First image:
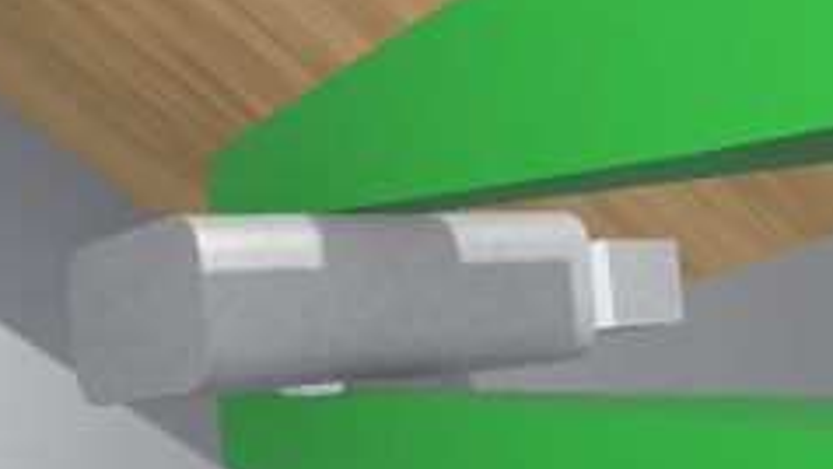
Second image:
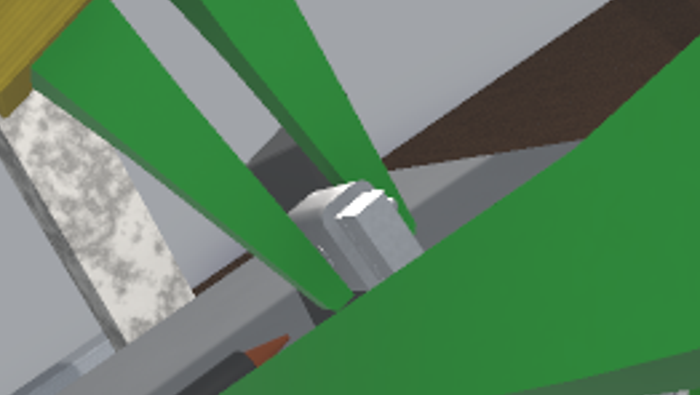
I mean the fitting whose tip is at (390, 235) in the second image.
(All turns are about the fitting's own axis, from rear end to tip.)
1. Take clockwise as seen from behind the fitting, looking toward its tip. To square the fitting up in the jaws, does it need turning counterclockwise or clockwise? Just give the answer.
Clockwise

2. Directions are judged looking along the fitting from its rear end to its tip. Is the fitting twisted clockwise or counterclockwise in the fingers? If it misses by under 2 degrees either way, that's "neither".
Counterclockwise

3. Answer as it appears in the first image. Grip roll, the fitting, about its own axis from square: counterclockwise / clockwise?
Counterclockwise
